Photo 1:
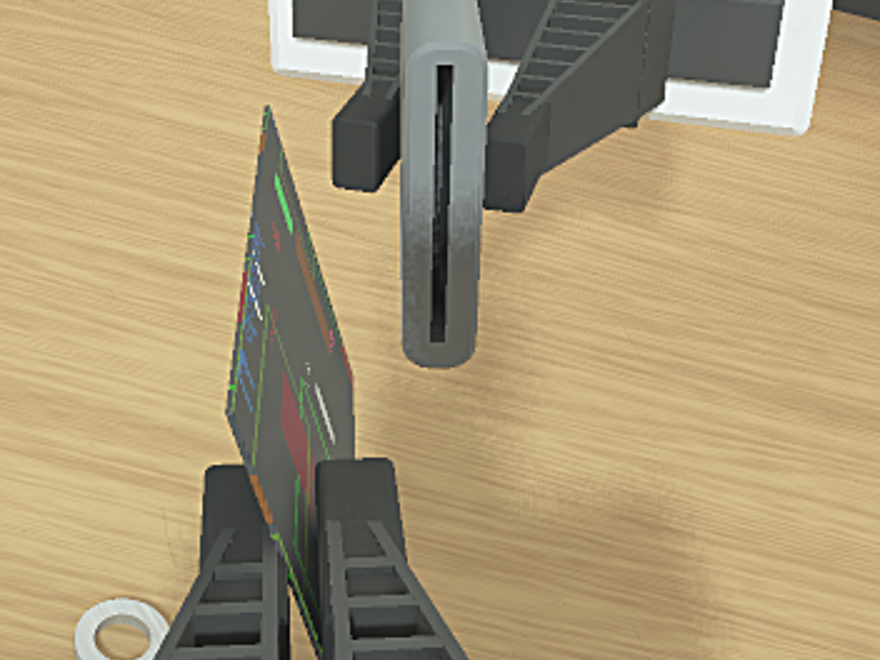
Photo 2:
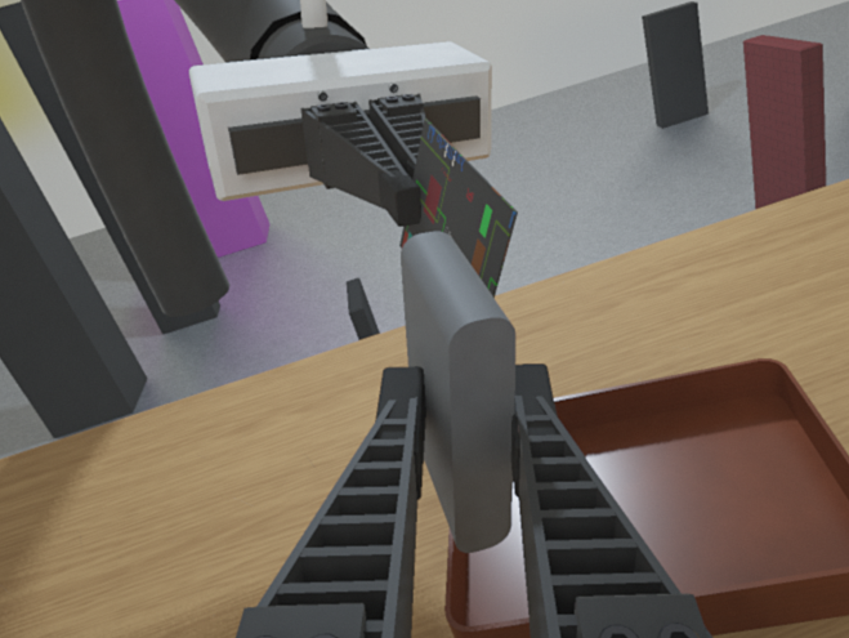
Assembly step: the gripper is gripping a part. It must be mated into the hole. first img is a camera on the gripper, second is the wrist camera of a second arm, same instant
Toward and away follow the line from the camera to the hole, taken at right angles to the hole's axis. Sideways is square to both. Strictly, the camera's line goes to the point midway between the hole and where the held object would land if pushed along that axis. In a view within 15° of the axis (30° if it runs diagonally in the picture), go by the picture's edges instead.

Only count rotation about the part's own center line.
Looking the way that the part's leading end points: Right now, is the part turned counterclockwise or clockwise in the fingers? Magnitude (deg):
Counterclockwise, 14 deg
